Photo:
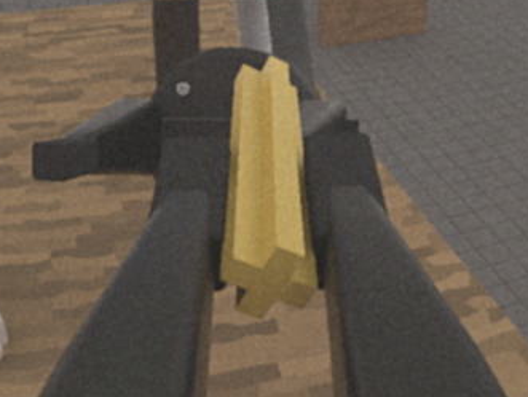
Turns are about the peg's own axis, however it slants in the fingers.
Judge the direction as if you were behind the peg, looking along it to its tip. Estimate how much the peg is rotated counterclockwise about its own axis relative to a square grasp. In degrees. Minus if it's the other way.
-27
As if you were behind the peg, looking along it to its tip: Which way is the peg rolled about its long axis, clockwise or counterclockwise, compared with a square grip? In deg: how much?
27° clockwise
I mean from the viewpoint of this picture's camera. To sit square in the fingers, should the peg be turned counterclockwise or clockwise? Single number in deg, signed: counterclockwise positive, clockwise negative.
27
